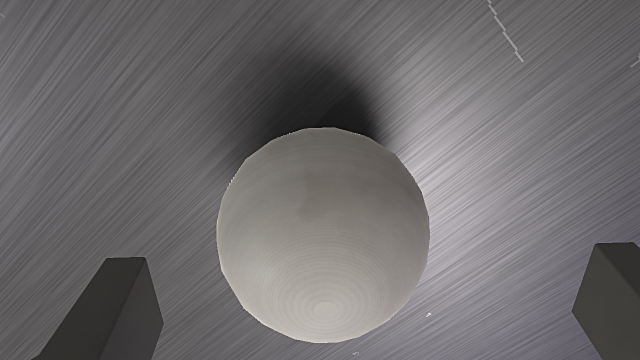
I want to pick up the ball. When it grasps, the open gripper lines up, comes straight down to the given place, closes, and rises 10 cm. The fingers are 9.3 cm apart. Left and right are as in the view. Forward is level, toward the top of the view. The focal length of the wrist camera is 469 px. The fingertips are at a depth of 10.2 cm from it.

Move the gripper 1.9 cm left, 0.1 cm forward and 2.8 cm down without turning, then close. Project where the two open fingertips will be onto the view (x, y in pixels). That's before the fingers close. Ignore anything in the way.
[111, 214] and [459, 204]

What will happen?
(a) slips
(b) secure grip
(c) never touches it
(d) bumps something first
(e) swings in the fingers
a
